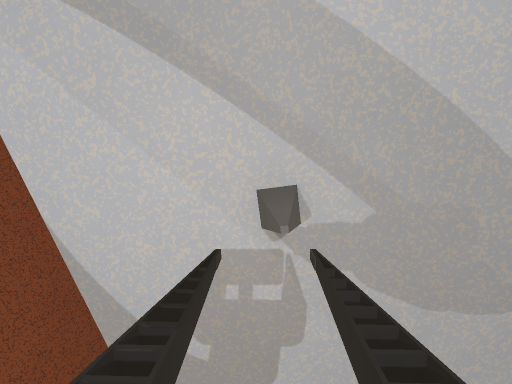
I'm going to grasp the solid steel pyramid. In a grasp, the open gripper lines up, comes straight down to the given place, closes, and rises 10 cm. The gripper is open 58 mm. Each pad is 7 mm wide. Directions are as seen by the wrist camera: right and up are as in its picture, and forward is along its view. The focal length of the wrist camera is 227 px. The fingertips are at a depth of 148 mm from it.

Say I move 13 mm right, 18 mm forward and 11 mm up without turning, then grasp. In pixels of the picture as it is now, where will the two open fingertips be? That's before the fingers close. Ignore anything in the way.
(242, 231) and (322, 231)

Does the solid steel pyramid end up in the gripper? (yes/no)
no

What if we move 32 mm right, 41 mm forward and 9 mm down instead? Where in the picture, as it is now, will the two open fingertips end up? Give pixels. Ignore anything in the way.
(267, 250) and (336, 250)

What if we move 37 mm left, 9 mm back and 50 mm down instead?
(159, 337) and (252, 339)

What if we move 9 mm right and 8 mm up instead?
(234, 241) and (323, 241)

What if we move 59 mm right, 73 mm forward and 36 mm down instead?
(292, 270) and (352, 270)

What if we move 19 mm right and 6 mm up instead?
(250, 244) and (339, 244)

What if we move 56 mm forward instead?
(230, 237) and (295, 236)

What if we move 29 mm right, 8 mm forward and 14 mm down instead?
(265, 271) and (350, 271)

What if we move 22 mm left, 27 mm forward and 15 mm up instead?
(198, 225) and (273, 224)
